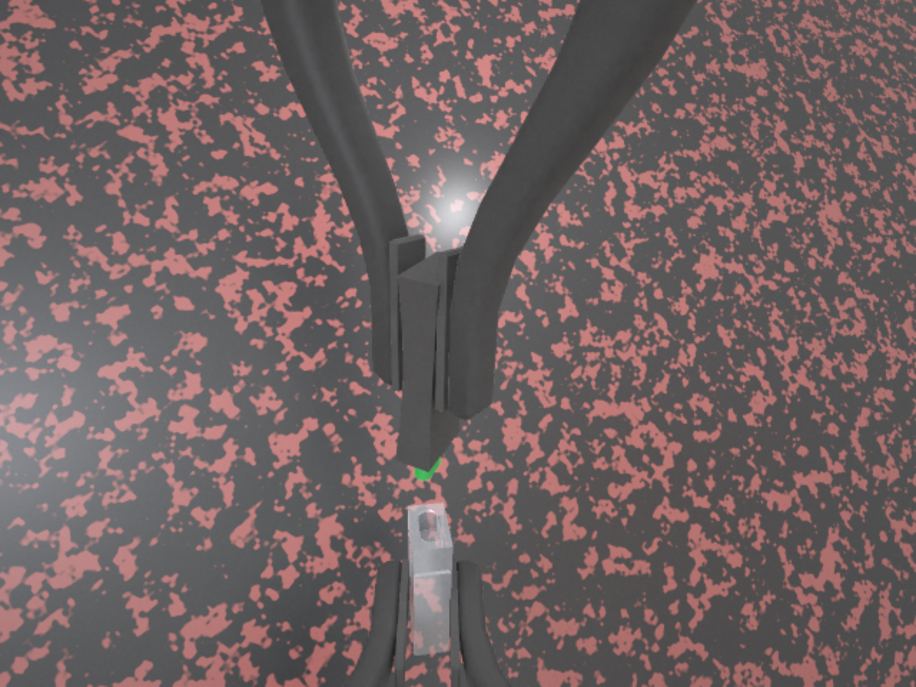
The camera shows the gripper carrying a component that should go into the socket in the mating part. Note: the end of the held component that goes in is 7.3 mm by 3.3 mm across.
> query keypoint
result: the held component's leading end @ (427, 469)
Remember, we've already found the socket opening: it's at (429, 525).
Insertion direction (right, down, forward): [-0.02, 0.87, 0.50]
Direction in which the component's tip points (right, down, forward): [-0.05, 0.88, 0.48]
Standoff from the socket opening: 17.4 mm
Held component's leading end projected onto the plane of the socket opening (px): (427, 531)
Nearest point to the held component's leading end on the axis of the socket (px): (429, 463)
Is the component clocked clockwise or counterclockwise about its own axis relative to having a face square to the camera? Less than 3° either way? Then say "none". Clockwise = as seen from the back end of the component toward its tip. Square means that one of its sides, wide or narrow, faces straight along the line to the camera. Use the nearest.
Clockwise
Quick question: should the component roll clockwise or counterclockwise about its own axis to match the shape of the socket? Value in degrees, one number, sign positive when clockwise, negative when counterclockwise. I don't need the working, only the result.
-34
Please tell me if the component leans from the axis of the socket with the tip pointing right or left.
Left
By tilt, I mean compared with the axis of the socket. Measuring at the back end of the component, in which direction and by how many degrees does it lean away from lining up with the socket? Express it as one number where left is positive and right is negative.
-2°
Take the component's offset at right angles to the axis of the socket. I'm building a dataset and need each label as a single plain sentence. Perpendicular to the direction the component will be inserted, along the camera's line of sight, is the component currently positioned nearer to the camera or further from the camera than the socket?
It is positioned nearer to the camera.
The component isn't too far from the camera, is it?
No, it isn't.
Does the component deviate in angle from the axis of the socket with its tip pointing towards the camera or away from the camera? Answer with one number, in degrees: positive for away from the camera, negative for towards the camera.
-1
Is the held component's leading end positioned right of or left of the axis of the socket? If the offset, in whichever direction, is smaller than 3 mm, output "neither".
neither
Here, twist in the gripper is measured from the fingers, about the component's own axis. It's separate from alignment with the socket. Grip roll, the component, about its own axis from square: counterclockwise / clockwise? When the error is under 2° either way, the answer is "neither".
Counterclockwise
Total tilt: 2°
